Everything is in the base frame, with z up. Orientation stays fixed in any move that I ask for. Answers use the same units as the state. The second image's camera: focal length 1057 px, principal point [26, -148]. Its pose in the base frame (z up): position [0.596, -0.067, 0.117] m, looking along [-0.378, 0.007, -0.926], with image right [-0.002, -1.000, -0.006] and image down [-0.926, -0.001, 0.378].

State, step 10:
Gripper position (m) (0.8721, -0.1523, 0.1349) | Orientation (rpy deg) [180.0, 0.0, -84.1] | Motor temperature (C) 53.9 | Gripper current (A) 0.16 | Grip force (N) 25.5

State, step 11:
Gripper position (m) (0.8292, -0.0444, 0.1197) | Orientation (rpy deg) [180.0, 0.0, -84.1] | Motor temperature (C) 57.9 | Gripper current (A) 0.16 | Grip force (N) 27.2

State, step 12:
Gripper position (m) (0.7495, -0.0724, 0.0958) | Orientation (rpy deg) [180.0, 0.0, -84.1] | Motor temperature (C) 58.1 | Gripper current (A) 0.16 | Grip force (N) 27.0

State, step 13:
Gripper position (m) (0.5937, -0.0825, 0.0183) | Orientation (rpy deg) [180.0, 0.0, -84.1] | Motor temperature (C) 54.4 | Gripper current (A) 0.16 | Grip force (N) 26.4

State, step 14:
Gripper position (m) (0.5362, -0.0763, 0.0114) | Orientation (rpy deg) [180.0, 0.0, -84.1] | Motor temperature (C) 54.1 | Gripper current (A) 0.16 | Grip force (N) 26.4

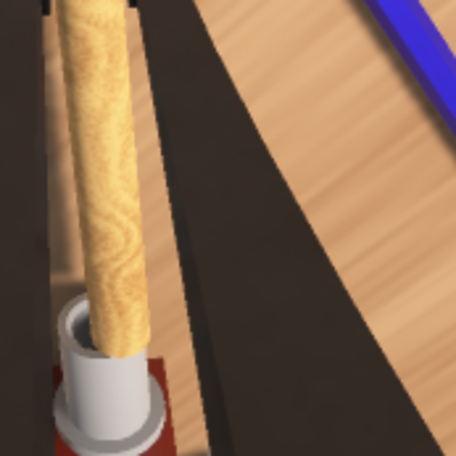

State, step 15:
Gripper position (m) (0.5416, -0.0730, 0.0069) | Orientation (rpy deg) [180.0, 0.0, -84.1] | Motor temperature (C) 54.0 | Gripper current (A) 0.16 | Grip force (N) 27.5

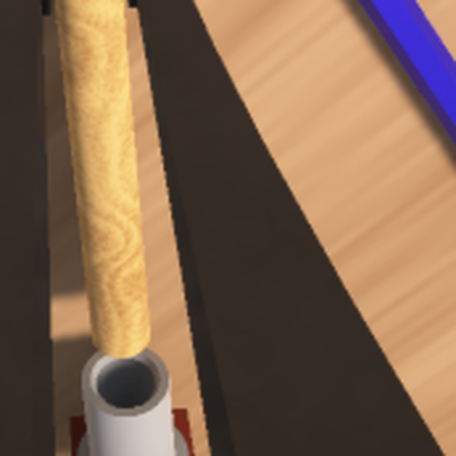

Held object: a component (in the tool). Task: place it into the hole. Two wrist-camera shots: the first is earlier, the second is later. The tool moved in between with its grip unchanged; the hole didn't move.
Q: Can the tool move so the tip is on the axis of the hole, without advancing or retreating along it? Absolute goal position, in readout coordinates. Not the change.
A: (0.5416, -0.0730, 0.0069)

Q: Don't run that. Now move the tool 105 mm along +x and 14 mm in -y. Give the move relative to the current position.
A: (0.1050, -0.0140, 0.0000)
